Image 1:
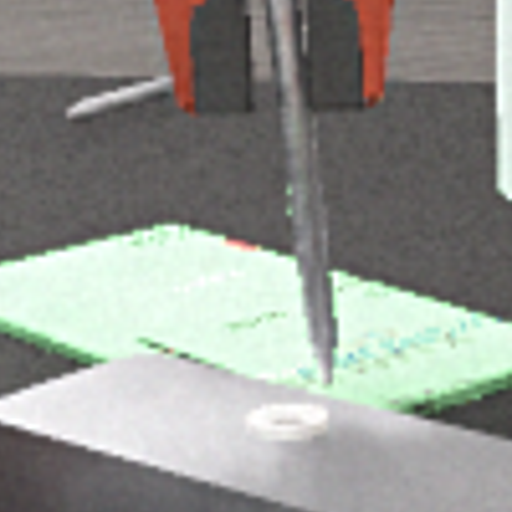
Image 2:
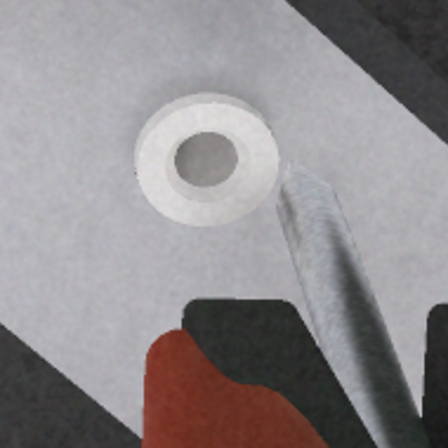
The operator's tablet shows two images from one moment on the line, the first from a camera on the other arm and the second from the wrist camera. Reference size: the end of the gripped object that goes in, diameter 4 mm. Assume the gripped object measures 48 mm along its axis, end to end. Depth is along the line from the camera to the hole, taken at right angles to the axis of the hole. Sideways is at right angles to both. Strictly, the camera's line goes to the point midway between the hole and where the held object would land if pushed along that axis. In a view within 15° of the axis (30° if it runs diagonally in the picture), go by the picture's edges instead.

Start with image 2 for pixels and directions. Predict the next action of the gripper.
Tilt the gripped object's tail end 5 degrees away from the camera, pivoting on its tip. Move the gripped object 5.4 mm left. Then slide it straight in.
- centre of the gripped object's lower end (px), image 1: [328, 387]
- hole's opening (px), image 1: [287, 416]
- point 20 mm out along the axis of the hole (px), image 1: [276, 250]
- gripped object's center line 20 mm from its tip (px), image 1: [308, 218]
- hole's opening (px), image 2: [208, 165]
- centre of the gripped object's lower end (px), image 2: [293, 164]
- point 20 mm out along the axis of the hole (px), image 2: [267, 331]
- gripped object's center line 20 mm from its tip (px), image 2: [344, 313]
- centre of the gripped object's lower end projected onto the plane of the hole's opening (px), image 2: [284, 143]
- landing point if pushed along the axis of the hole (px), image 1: [329, 410]
